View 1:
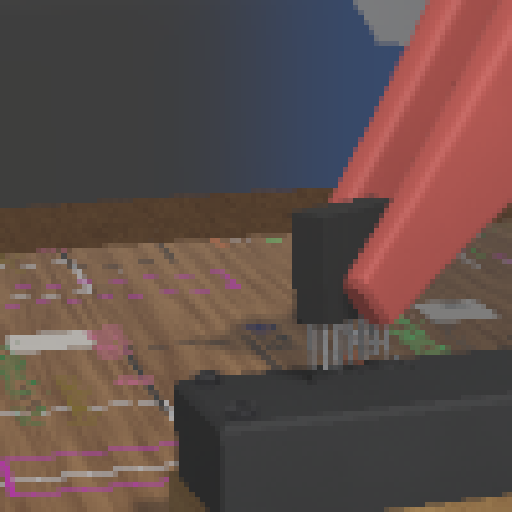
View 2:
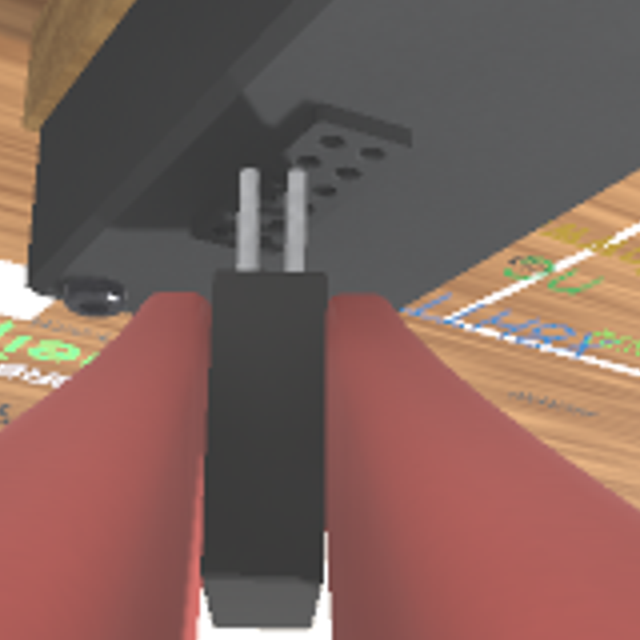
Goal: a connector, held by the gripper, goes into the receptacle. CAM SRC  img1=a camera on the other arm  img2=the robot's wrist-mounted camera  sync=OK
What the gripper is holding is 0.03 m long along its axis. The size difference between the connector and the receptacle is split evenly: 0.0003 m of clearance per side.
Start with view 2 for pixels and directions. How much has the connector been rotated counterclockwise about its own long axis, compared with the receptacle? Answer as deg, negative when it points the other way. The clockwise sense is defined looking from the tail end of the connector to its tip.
28
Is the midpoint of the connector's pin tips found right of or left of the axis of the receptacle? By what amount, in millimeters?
left, 1.7 mm
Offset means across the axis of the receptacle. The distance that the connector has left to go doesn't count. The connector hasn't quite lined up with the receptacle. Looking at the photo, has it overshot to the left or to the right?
It has overshot to the left.
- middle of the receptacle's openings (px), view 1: (362, 367)
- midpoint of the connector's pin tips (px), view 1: (350, 358)
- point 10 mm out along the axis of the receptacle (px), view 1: (361, 317)
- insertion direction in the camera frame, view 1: [0.00, 0.94, 0.33]
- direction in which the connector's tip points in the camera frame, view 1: [0.02, 0.94, 0.33]
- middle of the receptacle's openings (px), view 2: (293, 196)
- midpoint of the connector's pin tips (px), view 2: (272, 224)
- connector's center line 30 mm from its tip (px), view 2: (262, 601)
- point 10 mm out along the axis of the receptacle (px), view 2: (292, 311)
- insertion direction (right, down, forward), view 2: [0.02, -0.91, 0.40]
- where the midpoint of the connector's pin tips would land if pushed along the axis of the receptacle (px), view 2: (272, 204)
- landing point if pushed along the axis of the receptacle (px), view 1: (350, 367)
